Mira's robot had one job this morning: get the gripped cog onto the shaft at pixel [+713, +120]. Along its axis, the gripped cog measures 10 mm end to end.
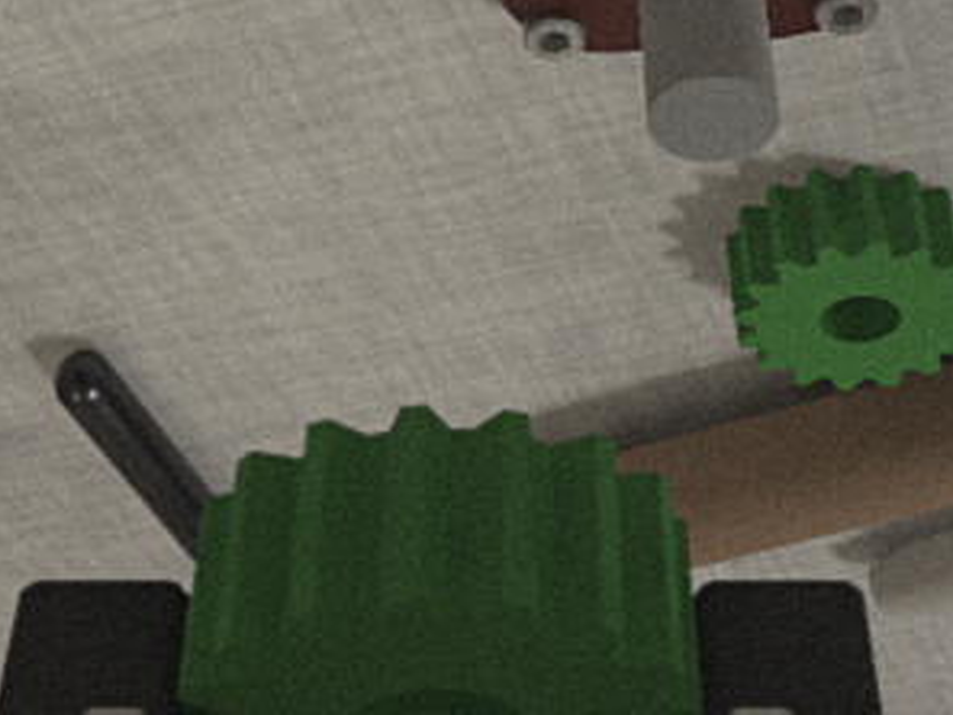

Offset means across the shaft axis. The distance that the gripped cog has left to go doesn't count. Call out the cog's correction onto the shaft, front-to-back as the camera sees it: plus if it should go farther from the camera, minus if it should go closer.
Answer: -11.7 mm
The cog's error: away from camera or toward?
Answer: Away from the camera.
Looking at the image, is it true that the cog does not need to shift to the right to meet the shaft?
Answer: No
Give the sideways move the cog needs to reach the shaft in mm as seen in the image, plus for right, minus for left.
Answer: +17.3 mm
